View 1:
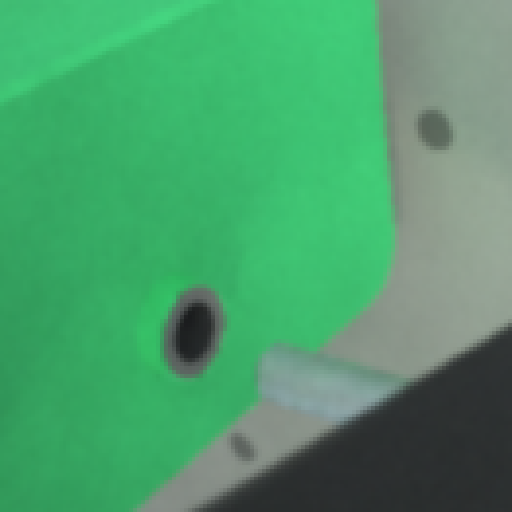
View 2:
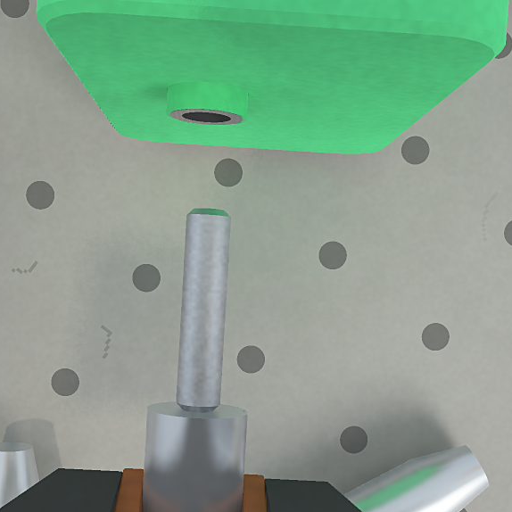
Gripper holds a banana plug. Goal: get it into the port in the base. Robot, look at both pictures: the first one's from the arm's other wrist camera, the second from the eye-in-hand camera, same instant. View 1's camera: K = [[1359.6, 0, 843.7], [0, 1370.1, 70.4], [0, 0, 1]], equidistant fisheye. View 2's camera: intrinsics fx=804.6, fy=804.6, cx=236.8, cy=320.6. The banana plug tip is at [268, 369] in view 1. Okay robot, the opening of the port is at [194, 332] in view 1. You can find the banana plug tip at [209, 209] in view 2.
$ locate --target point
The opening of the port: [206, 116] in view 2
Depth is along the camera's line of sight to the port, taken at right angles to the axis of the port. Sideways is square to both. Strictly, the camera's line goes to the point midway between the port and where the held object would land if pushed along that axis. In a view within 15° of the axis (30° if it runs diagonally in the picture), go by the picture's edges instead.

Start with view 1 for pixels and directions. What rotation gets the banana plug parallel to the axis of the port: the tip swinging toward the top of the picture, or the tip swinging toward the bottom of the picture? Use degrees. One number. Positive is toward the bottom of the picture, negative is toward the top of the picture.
0.0

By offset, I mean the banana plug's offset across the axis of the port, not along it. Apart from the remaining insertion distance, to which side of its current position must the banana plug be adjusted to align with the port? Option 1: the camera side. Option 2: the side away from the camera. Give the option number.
2

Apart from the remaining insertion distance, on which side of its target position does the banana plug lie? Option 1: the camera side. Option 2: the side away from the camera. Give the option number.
1

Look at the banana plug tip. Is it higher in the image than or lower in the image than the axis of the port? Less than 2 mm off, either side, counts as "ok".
ok
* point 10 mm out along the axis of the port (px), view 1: [306, 367]
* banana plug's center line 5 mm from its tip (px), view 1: [329, 388]
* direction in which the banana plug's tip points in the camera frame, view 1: [-0.96, -0.14, 0.23]
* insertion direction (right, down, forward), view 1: [-0.96, -0.14, 0.23]
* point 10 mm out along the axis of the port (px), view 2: [200, 226]
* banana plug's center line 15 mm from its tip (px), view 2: [199, 376]
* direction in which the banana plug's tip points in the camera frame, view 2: [0.06, -1.00, -0.05]
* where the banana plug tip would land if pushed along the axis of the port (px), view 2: [214, 112]
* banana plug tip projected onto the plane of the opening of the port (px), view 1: [172, 337]

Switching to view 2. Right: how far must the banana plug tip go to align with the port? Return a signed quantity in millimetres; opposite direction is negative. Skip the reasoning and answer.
-0.7
